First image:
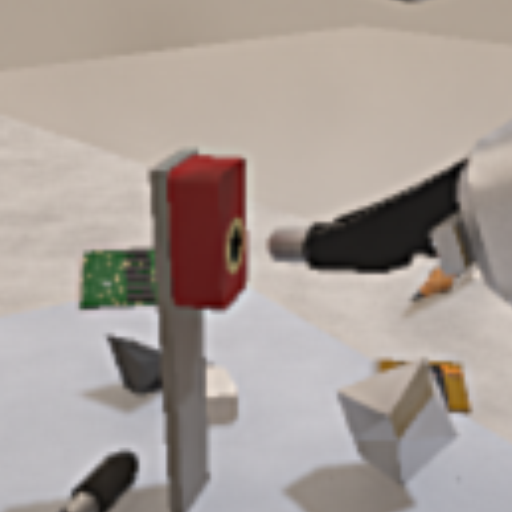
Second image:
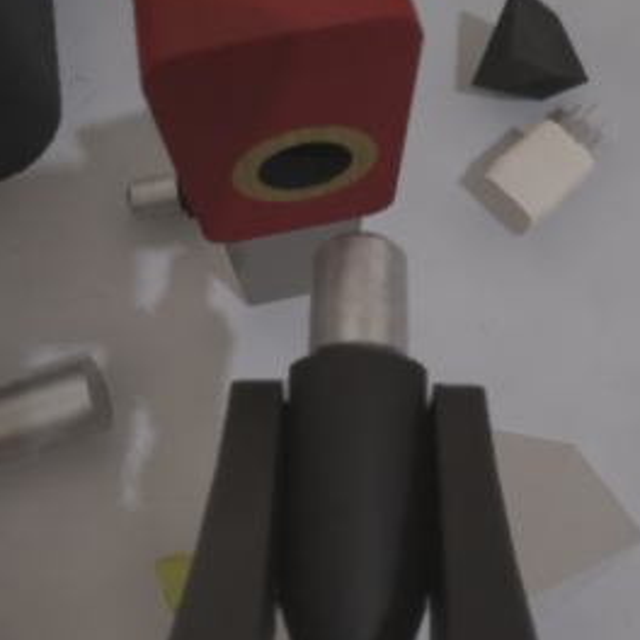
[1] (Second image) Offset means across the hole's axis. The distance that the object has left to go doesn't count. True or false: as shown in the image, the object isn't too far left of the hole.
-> True
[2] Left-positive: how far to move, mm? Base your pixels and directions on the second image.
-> 3.7 mm
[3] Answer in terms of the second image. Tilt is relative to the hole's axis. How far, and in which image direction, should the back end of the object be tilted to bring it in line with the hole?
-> 13° to the right
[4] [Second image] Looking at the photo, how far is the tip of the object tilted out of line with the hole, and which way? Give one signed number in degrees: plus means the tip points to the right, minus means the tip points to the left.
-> 13°
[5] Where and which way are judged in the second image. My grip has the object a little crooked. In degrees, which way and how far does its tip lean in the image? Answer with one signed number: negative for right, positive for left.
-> -13°
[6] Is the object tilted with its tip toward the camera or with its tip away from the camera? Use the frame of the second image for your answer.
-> It's tilted 9° with its tip away from the camera.
